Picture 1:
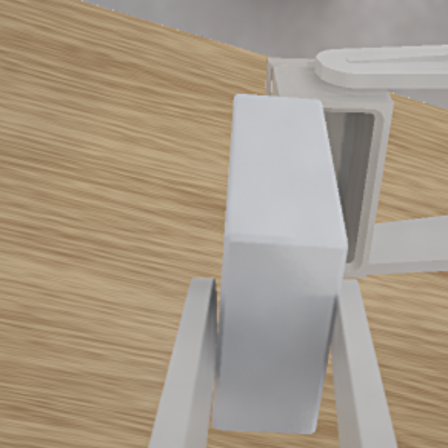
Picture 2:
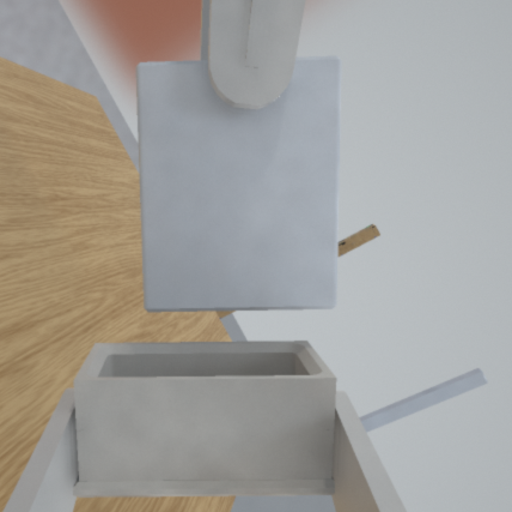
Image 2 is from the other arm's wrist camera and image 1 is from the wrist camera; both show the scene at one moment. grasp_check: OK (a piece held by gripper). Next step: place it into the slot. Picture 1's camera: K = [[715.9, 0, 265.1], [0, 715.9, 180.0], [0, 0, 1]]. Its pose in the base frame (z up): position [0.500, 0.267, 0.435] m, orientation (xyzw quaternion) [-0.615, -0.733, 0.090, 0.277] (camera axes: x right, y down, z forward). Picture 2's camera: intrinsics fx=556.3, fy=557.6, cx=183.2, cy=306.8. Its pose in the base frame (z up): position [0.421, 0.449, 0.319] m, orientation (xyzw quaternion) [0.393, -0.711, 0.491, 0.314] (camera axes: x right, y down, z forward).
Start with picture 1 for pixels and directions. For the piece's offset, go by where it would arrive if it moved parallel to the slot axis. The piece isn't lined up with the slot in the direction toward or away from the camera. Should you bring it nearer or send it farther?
Farther
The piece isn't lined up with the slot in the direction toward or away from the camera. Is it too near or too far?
Too near
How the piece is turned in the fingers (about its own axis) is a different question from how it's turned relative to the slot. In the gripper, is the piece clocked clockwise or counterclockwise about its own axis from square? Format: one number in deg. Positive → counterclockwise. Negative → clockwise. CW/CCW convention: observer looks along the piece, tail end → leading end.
-4.9
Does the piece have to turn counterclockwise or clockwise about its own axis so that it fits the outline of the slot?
Counterclockwise
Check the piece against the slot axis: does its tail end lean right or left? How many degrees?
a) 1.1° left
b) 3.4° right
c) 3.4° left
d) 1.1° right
c
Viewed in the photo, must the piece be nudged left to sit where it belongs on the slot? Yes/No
No
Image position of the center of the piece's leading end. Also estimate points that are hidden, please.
(269, 181)
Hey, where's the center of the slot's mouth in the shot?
(326, 195)
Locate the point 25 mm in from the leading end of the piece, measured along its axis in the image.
(271, 238)
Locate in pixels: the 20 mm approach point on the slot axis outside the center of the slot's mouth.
(337, 237)
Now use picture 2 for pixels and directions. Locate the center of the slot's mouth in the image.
(202, 358)
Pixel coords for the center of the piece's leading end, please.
(237, 304)
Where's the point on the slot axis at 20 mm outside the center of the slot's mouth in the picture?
(202, 275)
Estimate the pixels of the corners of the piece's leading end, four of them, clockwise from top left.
(154, 301), (317, 298), (332, 309), (147, 312)
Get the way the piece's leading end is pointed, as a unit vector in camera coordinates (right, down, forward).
[0.02, 0.99, 0.15]
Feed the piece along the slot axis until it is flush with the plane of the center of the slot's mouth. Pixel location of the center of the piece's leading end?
(237, 339)
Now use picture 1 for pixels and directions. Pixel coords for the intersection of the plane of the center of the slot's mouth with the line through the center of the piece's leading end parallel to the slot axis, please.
(266, 163)
